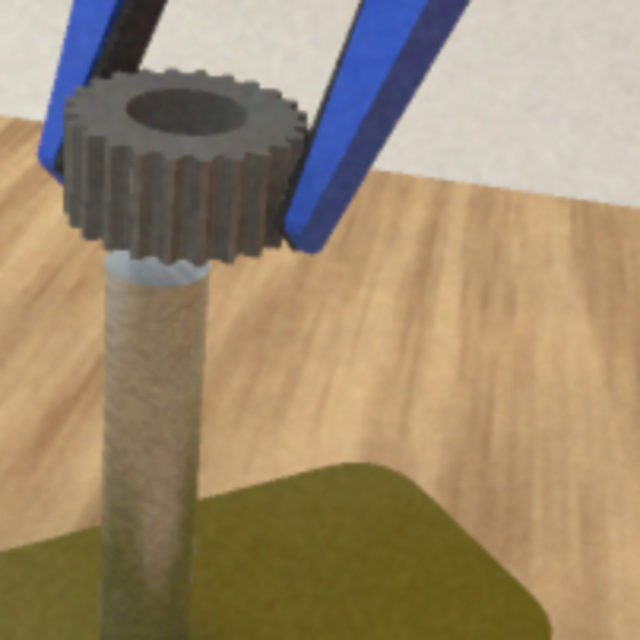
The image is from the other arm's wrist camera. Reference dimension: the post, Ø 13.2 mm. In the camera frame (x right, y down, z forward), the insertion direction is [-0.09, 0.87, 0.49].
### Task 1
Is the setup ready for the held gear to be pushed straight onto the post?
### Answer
Not yet. Tilt the held gear's tail end 2° away from the camera, pivoting on its bottom. Shift the held gear 2.8 mm left and 0.9 mm toward the camera. Then slide it straight on.
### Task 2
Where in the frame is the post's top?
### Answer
[157, 263]
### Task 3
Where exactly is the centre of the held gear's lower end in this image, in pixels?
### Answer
[182, 210]
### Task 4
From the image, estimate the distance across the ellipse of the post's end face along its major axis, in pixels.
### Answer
106 px
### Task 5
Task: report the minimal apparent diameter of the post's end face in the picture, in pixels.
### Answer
46 px
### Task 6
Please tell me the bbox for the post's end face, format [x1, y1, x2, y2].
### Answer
[104, 240, 210, 287]
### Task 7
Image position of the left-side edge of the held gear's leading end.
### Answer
[75, 204]
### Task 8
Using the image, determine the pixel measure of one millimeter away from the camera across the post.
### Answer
3.5
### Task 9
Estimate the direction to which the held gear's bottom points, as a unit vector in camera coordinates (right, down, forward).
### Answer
[-0.10, 0.85, 0.52]
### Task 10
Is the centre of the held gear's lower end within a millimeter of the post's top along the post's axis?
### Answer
no
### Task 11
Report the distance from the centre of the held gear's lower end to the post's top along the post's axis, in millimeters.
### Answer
6.9 mm
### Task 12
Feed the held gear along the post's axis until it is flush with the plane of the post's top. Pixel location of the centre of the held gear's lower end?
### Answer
[180, 260]
